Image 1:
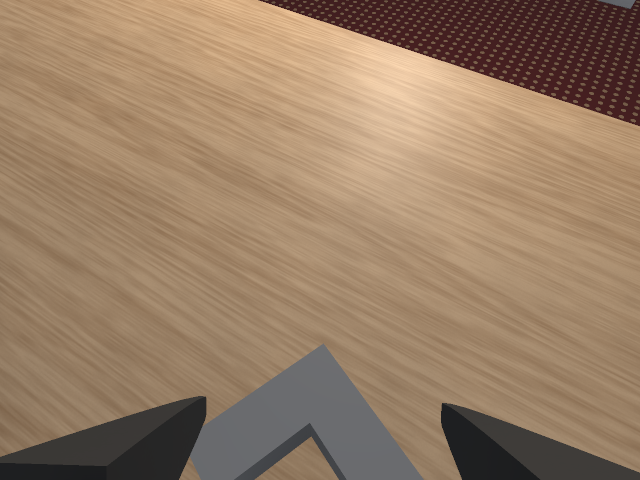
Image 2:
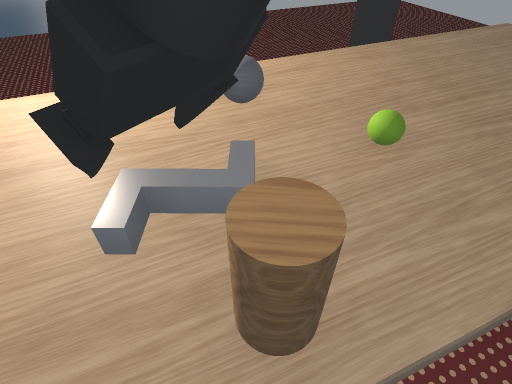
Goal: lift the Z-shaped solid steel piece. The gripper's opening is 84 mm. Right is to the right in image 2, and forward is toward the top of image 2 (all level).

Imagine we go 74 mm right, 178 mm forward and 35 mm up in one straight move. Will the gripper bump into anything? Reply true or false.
false
